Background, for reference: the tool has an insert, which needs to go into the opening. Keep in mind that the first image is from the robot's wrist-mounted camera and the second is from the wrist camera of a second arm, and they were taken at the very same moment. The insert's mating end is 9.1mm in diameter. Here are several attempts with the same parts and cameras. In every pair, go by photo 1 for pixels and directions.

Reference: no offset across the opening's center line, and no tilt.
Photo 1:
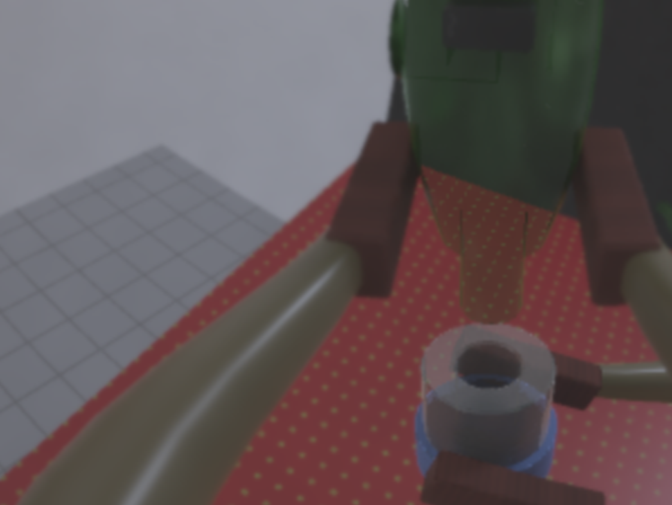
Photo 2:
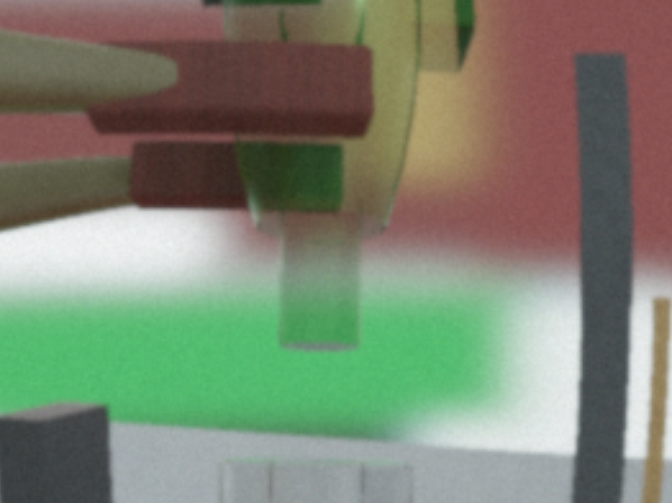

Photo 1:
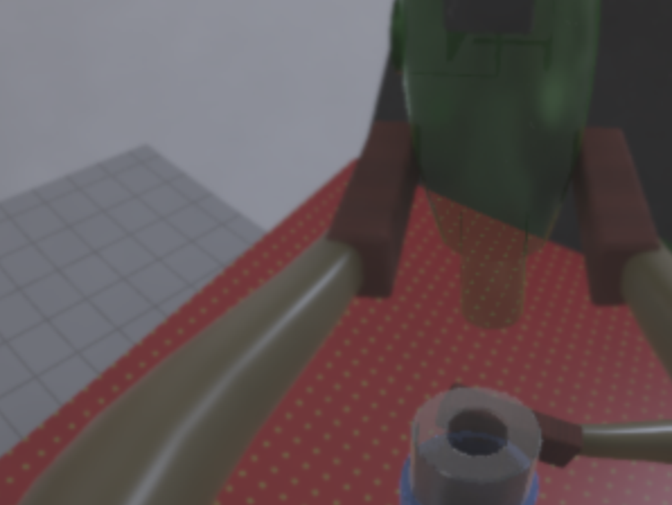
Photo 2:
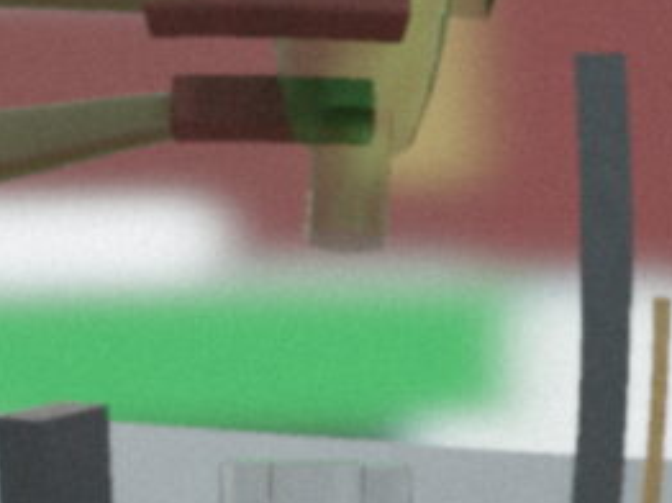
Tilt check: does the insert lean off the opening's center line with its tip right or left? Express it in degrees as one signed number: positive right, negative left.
4
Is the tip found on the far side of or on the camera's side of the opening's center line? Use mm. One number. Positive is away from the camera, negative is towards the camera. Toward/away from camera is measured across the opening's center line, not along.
2.8
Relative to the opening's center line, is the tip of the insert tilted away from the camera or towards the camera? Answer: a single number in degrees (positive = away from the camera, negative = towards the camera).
-4
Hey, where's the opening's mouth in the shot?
(477, 431)

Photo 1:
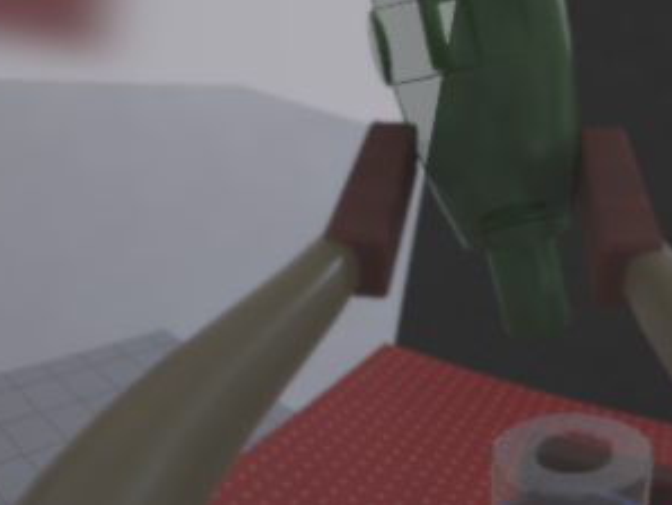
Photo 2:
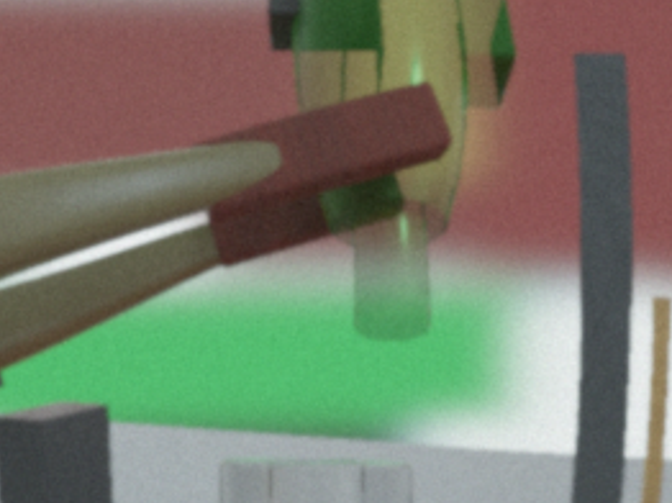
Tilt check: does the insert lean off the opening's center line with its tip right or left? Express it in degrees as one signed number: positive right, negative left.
12
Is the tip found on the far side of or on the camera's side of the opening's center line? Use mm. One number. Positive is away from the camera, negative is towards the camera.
8.6
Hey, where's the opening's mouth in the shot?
(572, 450)
